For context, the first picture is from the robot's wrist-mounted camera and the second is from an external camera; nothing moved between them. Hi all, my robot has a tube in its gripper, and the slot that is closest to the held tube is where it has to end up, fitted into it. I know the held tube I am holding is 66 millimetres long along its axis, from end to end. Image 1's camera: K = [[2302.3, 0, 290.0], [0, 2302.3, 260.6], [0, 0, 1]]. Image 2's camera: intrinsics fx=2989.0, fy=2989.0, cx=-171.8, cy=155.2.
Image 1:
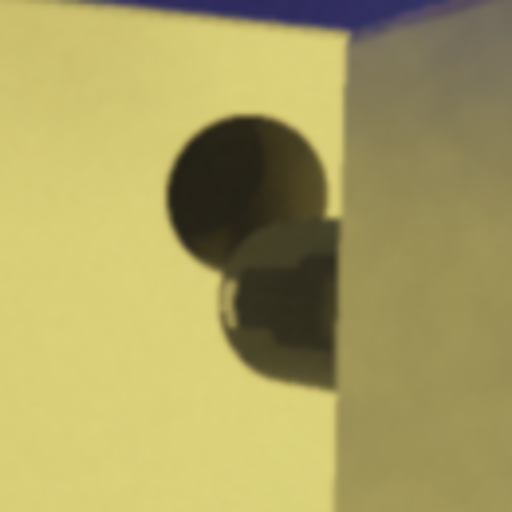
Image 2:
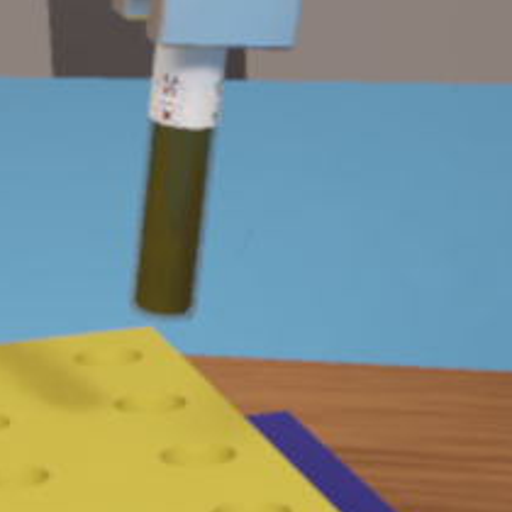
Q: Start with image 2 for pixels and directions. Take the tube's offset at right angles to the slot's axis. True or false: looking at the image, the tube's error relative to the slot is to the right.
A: False
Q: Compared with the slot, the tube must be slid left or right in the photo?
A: Right
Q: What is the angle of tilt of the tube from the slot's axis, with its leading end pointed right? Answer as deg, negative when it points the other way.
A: -9
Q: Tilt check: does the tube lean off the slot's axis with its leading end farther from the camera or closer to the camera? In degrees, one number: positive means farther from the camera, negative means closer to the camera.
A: 3
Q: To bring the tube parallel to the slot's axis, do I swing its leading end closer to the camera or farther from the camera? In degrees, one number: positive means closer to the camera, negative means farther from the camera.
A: 3
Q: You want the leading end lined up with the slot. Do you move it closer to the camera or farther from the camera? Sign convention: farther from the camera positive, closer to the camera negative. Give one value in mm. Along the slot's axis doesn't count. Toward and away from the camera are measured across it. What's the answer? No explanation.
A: 0.7
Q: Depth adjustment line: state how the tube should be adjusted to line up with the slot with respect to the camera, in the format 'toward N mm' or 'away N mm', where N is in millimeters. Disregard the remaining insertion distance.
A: away 0.7 mm
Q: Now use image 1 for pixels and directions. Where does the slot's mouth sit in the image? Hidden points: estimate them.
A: (247, 196)
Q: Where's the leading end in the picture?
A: (294, 302)
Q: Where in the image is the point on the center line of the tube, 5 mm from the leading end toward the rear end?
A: (316, 303)
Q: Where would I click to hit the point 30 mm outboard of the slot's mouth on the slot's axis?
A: (323, 243)
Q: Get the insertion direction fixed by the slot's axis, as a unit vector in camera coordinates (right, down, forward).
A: [-0.18, -0.13, 0.98]
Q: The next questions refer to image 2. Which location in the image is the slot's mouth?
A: (197, 455)
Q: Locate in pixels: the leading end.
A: (161, 311)
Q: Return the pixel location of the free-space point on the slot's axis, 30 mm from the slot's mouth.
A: (188, 280)
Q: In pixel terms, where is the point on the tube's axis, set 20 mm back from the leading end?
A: (174, 195)
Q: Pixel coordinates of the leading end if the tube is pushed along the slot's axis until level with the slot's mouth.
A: (170, 457)
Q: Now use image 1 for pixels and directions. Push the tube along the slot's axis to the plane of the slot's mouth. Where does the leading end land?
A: (235, 255)
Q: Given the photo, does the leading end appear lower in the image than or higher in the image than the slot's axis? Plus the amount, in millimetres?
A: 4.5 mm lower
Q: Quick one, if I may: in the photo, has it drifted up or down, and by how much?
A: Down, 4.5 mm
